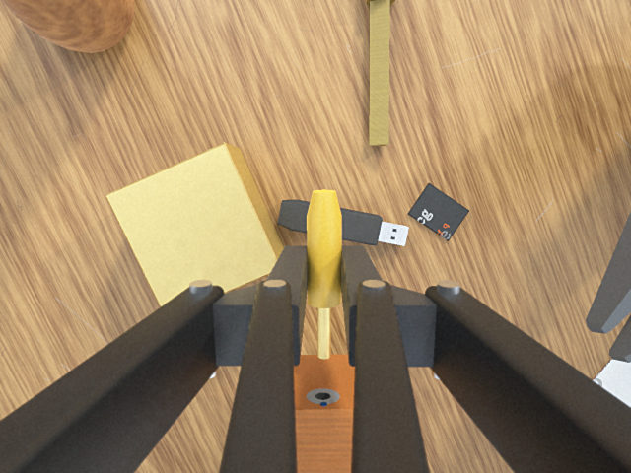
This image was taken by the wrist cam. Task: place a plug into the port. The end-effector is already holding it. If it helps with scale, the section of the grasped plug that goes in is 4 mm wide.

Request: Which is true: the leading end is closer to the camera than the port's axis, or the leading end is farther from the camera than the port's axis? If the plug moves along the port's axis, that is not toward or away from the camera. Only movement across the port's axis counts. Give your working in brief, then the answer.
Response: Leading end at (324, 357), port at (323, 396)
Gap along the axis ≈ 9.8 mm
Pushed straight in, it lands at (324, 388)
Its miss has a component of 8.2 px farther from the camera
Scale that way ≈ 1.52 px/mm
Offset = 8.2 / 1.52 = 5.4 mm
Answer: farther
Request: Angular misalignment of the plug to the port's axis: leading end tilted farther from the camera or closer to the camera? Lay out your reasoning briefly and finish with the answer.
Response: If it were straight, the plug would be seen about 68° from end-on
It's seen about 62° from end-on
Its tail end leans 68 - 62 = 6° closer to the camera, so its leading end points farther from the camera
Answer: farther
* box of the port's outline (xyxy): [315, 392, 330, 400]
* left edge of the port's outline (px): (315, 396)
